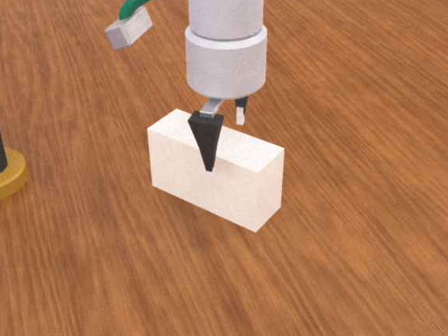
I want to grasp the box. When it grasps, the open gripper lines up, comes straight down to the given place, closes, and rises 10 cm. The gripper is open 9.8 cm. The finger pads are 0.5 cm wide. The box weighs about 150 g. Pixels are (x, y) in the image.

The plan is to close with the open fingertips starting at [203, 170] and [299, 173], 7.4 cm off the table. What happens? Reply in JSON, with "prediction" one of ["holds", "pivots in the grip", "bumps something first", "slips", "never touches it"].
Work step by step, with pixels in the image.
Way in: clear.
The fingers overlap it by 0.6 cm from their tips.
They meet a corner or a slope.
That's too steep for friction to hold.
Answer: {"prediction": "slips"}
